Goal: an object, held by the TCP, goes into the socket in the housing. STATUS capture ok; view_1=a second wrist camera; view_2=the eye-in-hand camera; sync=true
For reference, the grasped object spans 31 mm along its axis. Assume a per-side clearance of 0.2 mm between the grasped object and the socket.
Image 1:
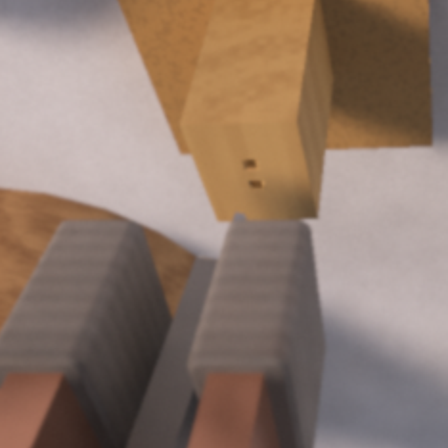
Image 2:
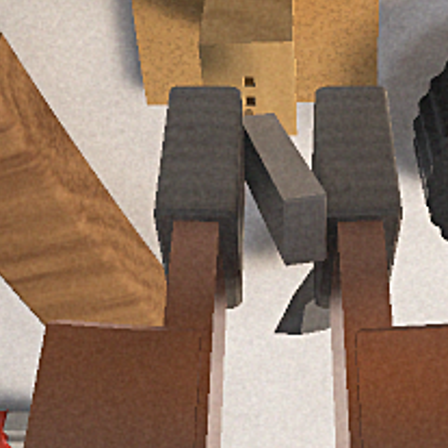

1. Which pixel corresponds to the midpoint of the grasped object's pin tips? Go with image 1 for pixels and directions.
(244, 221)
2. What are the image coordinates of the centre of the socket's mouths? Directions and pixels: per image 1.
(253, 175)
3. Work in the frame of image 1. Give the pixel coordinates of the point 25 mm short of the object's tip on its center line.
(168, 440)
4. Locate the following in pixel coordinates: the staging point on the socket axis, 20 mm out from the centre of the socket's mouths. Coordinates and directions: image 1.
(227, 315)
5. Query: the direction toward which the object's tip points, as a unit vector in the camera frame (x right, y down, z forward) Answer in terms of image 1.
[0.23, -0.91, 0.35]
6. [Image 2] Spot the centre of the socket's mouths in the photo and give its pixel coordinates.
(249, 92)
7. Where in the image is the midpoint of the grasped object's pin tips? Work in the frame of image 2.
(247, 124)
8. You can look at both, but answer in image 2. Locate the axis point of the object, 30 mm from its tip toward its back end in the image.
(305, 229)
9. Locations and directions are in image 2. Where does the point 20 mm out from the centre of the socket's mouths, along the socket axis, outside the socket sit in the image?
(244, 186)
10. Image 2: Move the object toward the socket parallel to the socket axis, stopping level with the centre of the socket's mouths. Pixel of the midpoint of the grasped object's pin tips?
(249, 92)
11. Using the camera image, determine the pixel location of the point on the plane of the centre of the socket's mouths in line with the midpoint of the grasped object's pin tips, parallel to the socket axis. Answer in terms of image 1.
(253, 174)
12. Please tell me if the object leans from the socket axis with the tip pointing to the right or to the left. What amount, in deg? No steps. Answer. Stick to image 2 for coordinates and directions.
Left, 12 degrees
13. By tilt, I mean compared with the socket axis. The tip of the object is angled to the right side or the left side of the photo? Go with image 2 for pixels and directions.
It is angled to the left side.
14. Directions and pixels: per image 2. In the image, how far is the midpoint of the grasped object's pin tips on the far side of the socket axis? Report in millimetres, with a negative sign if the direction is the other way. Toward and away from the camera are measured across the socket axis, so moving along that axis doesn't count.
+0.2
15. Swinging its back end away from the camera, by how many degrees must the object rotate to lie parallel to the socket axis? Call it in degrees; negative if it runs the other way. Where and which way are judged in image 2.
+17
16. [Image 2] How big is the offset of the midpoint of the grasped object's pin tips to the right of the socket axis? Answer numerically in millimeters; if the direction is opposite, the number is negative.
0.0
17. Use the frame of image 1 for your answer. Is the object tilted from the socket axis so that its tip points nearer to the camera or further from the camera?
Nearer
